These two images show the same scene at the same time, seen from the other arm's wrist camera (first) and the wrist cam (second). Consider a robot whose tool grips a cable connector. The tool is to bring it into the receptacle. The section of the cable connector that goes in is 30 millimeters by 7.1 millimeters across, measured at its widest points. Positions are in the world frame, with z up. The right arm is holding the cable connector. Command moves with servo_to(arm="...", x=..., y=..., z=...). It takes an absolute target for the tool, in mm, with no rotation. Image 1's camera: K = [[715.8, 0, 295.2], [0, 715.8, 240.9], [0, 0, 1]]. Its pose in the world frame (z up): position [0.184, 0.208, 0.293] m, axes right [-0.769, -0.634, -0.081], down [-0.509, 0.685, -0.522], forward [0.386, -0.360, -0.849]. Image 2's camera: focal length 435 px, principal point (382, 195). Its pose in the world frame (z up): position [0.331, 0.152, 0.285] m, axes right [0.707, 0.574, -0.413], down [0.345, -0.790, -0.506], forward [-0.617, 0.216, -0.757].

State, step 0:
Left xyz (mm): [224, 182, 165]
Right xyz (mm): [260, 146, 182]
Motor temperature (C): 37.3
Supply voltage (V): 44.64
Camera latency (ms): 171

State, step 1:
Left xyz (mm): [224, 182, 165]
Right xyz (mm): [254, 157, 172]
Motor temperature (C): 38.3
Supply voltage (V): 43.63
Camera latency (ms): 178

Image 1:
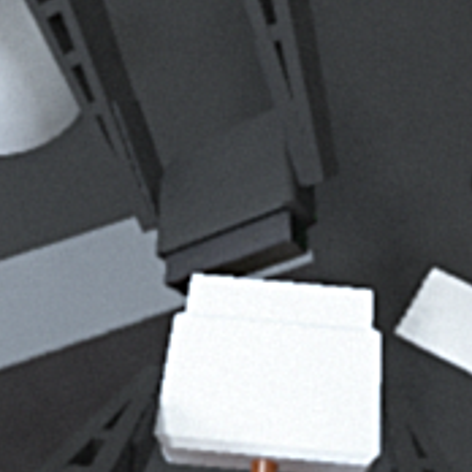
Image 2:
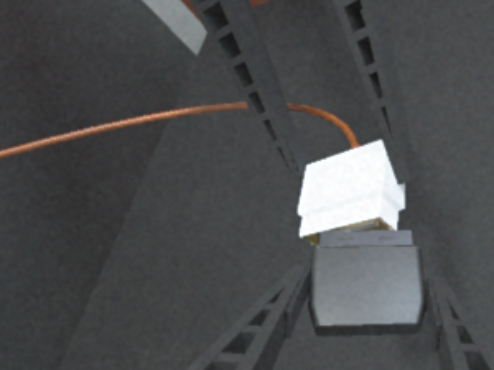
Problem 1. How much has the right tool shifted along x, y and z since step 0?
[-6, 11, -10]
